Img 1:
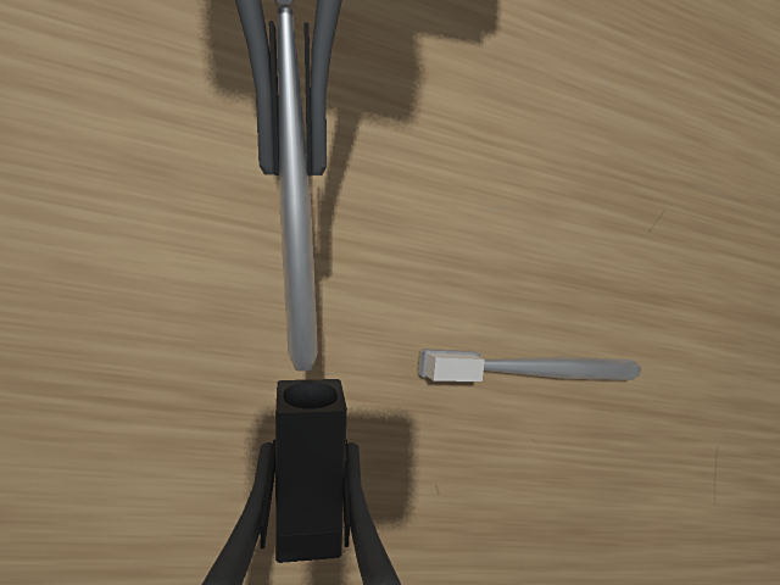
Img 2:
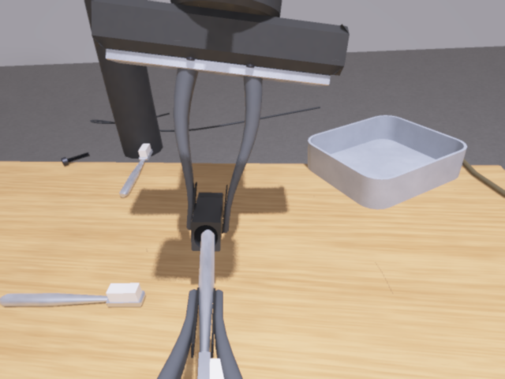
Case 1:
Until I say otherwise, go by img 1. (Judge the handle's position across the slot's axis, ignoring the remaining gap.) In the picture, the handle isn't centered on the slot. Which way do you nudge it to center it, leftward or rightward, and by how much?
Rightward, 1.8 mm

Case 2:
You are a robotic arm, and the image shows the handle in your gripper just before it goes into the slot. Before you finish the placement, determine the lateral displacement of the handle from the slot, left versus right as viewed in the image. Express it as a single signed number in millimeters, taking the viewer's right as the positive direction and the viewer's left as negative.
-1.8 mm

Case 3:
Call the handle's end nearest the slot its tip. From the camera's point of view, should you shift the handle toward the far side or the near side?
The far side

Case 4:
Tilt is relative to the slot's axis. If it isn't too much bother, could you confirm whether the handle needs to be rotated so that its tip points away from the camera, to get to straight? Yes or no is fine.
Yes

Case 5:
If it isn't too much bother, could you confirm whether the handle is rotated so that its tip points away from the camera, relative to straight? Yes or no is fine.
No

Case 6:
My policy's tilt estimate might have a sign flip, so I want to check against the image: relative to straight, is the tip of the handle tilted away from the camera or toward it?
The tip is tilted toward the camera.

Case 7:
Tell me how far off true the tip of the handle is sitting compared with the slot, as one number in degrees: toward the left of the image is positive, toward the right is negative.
-4°
